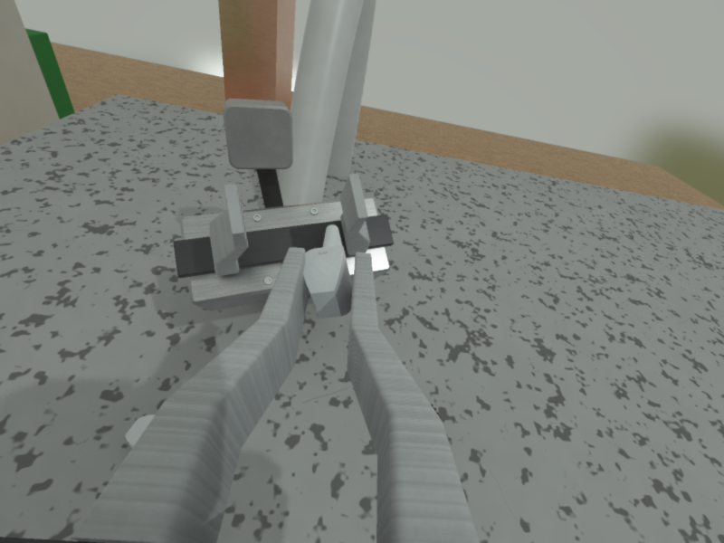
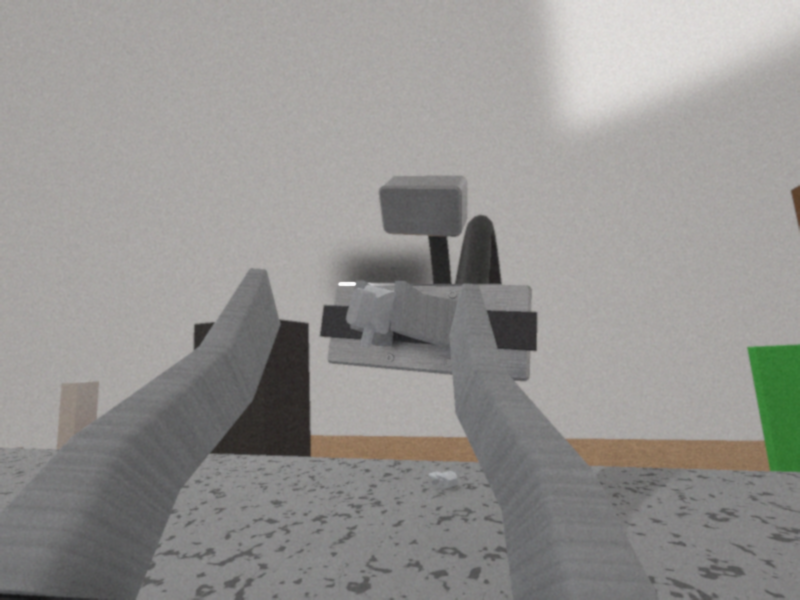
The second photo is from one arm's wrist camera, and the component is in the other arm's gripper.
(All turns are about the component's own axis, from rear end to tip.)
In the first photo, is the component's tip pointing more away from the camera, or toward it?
away
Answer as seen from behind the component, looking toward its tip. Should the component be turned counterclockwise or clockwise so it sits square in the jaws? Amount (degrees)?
clockwise, 13°
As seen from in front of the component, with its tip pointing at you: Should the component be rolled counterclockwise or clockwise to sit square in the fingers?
counterclockwise
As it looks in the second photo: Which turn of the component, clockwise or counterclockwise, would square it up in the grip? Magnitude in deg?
counterclockwise, 13°
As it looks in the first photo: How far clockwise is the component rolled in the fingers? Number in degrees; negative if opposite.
-13
